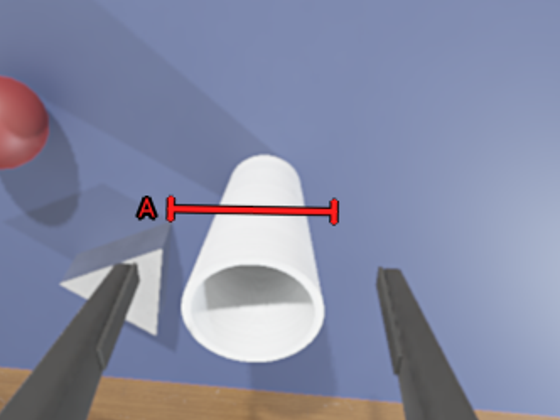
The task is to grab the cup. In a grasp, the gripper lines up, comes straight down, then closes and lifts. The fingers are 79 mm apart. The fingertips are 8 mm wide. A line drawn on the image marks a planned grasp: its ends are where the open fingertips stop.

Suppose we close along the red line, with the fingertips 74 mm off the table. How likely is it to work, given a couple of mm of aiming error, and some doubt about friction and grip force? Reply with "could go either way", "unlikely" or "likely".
unlikely
